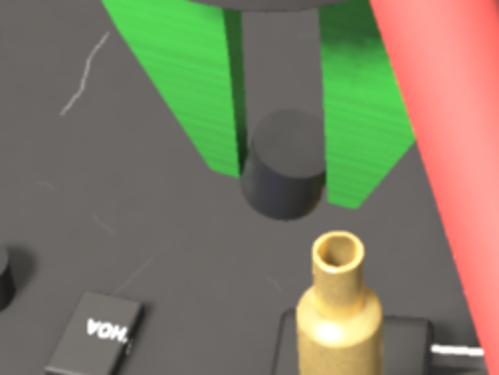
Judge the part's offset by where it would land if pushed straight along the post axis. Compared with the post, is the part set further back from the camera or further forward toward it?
Further forward
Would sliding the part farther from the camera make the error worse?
No
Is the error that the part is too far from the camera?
No
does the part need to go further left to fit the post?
no
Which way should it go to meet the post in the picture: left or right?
Right
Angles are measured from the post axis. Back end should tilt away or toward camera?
away
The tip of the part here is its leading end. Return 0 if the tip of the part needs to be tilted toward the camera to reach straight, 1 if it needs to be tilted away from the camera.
0
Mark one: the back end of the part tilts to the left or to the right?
right
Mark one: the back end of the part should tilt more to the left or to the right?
left
